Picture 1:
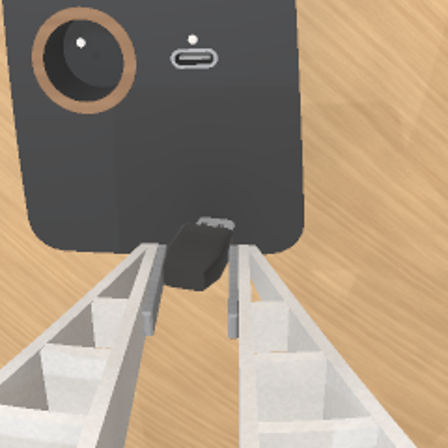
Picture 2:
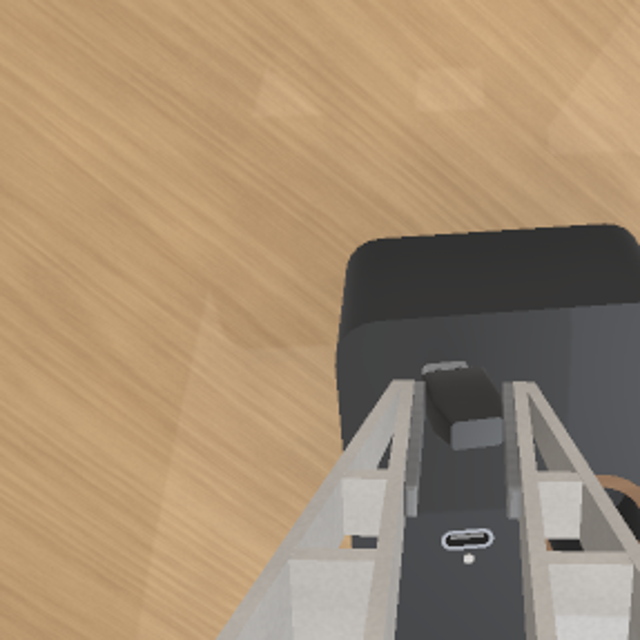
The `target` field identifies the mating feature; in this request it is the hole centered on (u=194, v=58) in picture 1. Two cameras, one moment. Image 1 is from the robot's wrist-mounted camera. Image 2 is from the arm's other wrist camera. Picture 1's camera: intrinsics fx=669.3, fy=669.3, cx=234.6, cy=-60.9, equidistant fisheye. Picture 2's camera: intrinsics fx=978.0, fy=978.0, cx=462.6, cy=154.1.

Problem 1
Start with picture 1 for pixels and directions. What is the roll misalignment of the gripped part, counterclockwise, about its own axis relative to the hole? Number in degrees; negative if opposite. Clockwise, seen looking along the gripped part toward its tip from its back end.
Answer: -3
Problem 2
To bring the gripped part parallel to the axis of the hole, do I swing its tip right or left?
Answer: Left
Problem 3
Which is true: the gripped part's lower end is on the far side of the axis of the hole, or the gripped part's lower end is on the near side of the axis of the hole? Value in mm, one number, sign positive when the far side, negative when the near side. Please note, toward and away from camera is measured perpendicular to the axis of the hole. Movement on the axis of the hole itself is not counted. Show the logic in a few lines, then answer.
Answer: Picture 1: tip at (216, 222), hole at (194, 58)
Picture 2: tip at (444, 368), hole at (467, 539)
Let g be the gap along the axis, d the offset away from picture 1's camera, and s the offset to the right in picture 1
s ≈ 16.9 mm
In picture 1 it looks 28.5 mm out along the axis: 0.24 g + 0.94 d - 0.23 s = 28.5
In picture 2 it looks -28.9 mm out along the axis: 0.62 g - 0.71 d - 0.33 s = -28.9
Solving: g = 1.4 mm, d = 34.1 mm
=> 34.1
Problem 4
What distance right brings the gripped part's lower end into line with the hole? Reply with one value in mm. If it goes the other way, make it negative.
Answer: -16.9
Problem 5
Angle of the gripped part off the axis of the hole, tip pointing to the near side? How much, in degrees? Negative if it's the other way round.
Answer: 7
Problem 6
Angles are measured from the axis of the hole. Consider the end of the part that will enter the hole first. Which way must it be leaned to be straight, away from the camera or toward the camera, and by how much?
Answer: Away from the camera, 7°
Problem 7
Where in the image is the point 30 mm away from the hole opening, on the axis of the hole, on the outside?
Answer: (170, 93)
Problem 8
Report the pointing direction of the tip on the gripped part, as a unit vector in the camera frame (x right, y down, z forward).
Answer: [0.24, -0.09, 0.97]
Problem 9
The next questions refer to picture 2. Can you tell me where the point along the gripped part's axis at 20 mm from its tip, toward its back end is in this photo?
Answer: (471, 421)
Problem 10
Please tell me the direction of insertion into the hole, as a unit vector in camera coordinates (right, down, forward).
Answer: [-0.07, -0.28, 0.96]
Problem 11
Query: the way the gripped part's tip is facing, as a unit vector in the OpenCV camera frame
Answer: [-0.23, -0.22, 0.95]
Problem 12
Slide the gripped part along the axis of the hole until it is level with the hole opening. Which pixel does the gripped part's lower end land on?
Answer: (443, 363)
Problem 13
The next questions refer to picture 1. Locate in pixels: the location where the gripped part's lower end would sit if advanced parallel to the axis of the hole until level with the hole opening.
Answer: (217, 219)
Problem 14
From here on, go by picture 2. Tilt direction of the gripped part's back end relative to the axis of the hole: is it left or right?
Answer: Right
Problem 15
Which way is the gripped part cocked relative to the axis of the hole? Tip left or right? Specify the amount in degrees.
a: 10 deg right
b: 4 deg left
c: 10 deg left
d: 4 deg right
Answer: c
